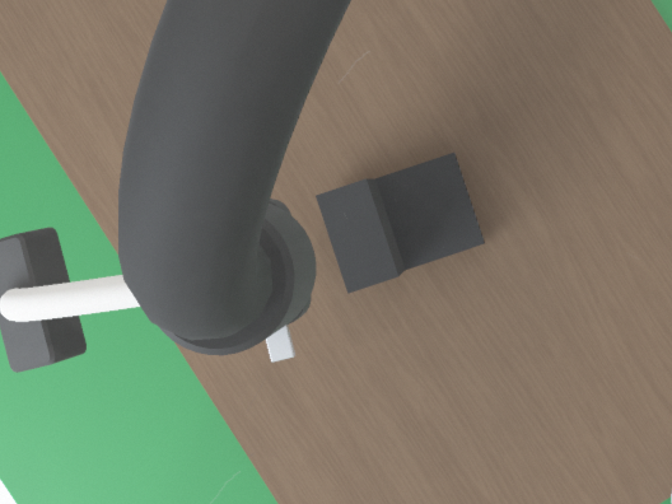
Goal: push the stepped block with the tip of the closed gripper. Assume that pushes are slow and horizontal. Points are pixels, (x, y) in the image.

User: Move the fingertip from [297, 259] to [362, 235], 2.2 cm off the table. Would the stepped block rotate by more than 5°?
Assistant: No
